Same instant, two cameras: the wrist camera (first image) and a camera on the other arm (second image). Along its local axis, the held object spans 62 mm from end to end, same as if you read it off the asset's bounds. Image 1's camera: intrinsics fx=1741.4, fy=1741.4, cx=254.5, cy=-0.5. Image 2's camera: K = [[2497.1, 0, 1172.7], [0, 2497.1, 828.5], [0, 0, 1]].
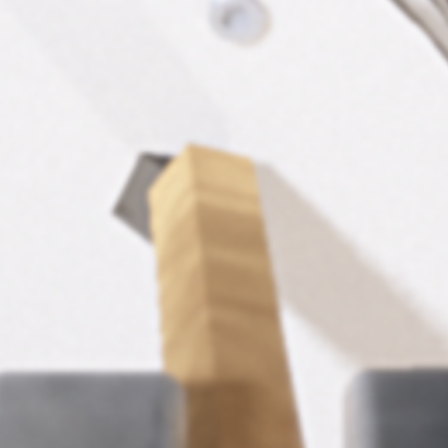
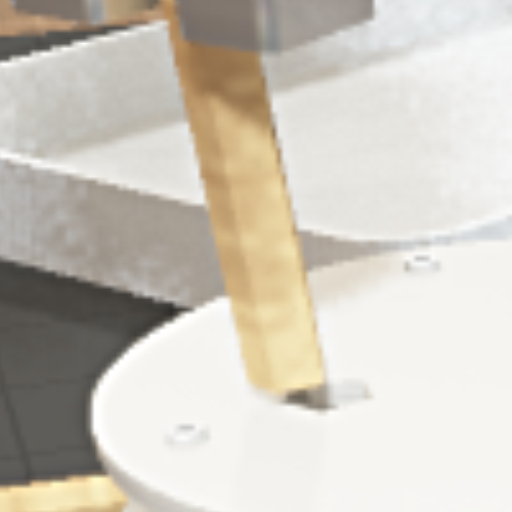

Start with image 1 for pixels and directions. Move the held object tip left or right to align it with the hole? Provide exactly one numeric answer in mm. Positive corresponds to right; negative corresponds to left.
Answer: -2.6
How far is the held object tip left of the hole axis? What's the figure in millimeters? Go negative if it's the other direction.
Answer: -2.6
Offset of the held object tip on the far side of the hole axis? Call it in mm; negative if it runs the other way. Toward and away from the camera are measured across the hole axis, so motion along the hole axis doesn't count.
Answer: -2.4
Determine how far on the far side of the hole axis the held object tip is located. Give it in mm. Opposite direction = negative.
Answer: -2.4
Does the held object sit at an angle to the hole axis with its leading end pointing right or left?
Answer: left
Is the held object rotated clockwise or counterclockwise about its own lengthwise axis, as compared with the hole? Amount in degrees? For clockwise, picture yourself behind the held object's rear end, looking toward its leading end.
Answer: clockwise, 11 degrees
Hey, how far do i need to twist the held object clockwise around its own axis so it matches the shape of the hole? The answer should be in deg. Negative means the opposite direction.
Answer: -11
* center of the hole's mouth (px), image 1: [173, 201]
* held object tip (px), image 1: [206, 186]
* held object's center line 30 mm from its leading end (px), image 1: [237, 424]
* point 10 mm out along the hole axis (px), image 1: [171, 268]
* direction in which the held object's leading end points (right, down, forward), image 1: [-0.09, -0.39, 0.92]
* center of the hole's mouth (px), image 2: [328, 394]
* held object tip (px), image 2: [290, 380]
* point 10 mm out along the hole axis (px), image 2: [313, 304]
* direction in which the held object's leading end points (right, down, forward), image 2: [0.03, 0.87, 0.49]
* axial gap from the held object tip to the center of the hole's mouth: 2.0 mm
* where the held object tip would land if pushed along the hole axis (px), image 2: [294, 398]
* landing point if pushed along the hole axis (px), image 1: [206, 174]
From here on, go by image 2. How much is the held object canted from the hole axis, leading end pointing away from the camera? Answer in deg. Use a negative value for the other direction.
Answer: -3
